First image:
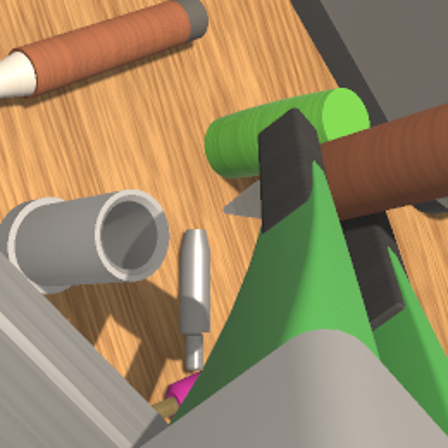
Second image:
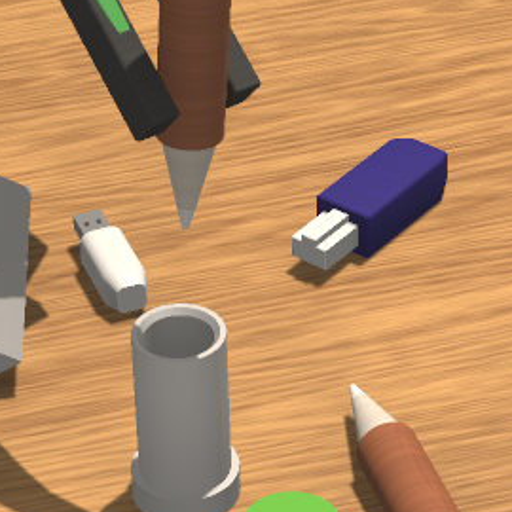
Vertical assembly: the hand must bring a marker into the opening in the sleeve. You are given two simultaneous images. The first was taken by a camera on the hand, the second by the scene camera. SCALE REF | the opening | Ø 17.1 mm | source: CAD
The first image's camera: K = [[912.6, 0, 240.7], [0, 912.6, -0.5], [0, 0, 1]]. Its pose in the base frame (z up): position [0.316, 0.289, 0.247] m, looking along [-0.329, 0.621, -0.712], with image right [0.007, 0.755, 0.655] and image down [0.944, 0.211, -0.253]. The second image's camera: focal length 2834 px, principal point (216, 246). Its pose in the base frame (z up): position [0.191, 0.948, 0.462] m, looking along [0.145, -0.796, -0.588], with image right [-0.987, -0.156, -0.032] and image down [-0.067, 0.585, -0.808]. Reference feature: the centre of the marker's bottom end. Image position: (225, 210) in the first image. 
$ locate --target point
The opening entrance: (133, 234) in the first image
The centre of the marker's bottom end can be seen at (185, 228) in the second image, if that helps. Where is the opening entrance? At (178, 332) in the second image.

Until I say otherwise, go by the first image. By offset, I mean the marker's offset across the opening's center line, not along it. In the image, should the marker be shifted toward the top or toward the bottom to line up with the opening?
Toward the bottom
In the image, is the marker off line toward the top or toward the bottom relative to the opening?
Toward the top
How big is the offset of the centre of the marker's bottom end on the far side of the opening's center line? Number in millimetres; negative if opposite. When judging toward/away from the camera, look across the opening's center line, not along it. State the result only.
3.4
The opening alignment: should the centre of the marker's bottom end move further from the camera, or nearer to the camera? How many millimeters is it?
Nearer, 3.4 mm
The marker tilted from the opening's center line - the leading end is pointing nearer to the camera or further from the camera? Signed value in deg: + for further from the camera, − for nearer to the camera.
4
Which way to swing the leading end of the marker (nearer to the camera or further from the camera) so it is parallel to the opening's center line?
Nearer
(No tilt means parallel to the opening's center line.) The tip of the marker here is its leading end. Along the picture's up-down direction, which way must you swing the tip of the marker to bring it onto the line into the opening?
Upward
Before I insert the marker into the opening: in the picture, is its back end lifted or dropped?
Lifted
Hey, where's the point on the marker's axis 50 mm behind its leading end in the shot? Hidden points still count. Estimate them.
(378, 168)
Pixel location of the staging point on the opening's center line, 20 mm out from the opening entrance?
(181, 228)
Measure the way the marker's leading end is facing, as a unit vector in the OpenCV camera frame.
[-0.60, 0.33, 0.73]
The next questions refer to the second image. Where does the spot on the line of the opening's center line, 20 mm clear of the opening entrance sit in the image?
(175, 264)
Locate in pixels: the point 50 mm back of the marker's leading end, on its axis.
(193, 36)
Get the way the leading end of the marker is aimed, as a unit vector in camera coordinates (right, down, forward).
[-0.04, 0.84, 0.54]
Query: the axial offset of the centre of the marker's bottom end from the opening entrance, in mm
32.9 mm
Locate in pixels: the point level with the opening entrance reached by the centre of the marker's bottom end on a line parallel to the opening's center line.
(190, 341)
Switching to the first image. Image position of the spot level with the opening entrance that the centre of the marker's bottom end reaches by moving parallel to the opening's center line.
(143, 221)
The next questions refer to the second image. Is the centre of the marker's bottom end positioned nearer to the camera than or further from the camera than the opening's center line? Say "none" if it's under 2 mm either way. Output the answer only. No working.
Nearer
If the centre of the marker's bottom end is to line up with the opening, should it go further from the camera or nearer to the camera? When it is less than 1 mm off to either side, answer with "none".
Further
